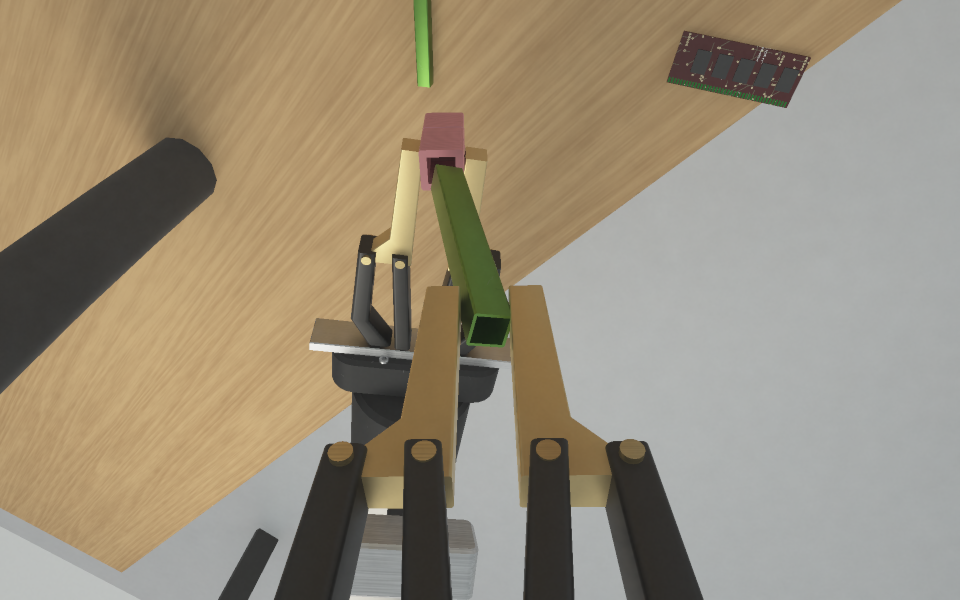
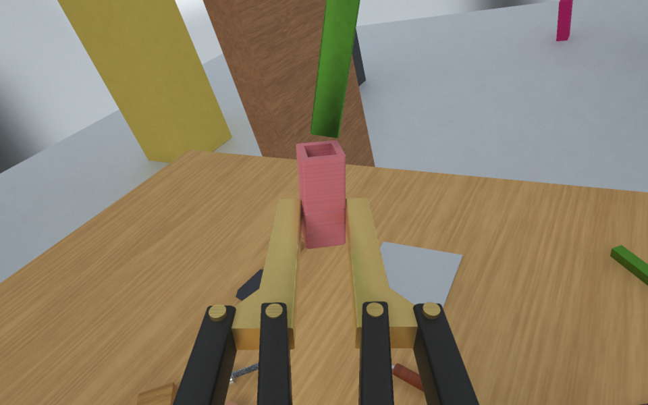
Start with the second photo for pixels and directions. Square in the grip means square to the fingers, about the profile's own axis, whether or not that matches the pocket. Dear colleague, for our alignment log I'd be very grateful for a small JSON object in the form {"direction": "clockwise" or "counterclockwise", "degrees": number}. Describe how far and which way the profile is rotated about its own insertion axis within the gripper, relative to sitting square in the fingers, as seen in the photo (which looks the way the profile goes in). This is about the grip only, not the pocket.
{"direction": "clockwise", "degrees": 14}
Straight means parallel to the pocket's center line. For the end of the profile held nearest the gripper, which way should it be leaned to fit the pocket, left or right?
left
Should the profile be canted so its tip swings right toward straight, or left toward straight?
Right
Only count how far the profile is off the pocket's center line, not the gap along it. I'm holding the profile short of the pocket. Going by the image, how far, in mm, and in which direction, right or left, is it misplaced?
2.0 mm, right
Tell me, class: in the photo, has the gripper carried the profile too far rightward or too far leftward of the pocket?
It has carried it too far rightward.
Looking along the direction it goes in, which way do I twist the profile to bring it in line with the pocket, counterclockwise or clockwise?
Twist it 14° counterclockwise.
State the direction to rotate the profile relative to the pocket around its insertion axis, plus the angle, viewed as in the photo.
counterclockwise, 14°
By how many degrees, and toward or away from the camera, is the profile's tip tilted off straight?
2 degrees, toward the camera.
